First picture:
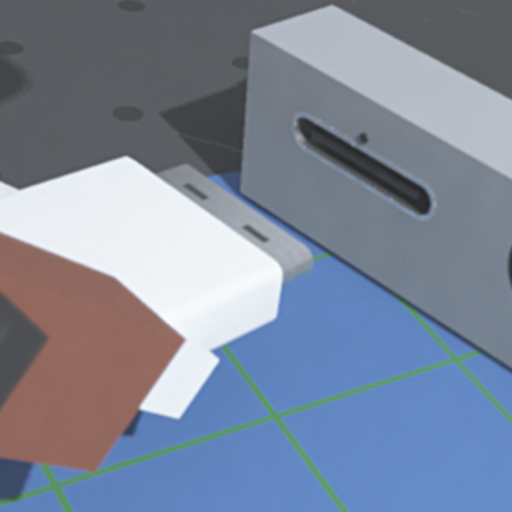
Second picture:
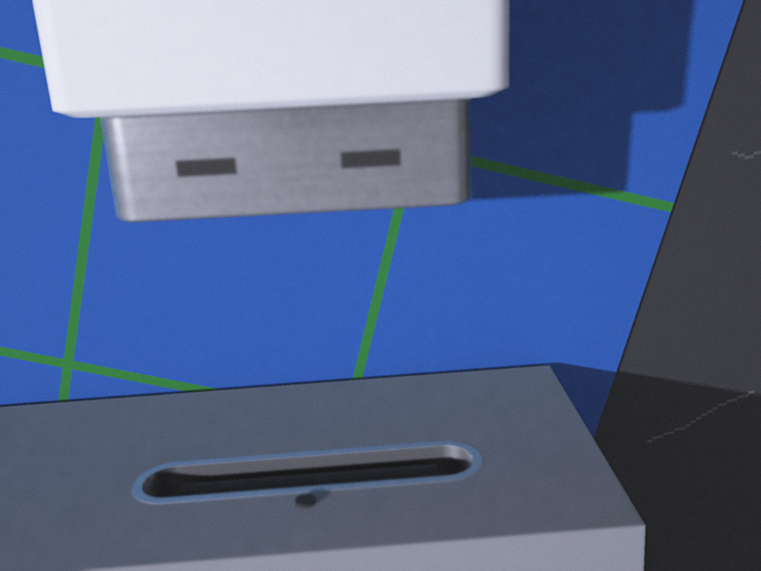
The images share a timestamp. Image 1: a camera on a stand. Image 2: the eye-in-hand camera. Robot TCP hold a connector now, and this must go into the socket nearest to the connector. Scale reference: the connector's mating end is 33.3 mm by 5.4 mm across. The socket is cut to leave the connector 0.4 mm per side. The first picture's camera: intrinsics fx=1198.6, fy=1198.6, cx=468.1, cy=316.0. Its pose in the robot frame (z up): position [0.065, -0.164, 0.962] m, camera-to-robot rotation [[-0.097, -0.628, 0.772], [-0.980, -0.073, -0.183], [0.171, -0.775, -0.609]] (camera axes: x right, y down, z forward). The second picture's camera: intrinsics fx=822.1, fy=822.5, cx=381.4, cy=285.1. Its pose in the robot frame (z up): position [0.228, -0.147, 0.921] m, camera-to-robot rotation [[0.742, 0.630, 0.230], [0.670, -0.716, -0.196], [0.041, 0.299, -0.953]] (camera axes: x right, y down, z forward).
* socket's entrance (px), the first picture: [360, 165]
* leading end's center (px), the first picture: [245, 217]
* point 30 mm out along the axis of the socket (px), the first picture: [239, 221]
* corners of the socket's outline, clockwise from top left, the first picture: [297, 112], [432, 192], [427, 220], [294, 140]
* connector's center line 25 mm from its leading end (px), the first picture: [123, 265]
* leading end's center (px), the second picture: [295, 207]
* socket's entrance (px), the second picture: [308, 471]
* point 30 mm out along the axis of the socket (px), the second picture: [278, 183]
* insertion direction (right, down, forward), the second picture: [0.06, 0.95, 0.30]
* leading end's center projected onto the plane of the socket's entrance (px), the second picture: [320, 465]
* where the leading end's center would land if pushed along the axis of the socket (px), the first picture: [355, 166]
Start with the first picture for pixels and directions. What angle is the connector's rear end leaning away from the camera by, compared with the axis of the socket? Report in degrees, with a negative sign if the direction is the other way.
-1.2
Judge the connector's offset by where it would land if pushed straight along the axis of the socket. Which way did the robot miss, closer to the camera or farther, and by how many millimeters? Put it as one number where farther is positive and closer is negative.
+1 mm
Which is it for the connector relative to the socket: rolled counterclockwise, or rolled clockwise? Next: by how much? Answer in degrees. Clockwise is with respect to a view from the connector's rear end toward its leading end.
clockwise, 1.0°
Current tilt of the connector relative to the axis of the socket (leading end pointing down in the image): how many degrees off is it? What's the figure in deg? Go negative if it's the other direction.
2.5
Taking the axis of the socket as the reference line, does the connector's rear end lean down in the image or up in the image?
up
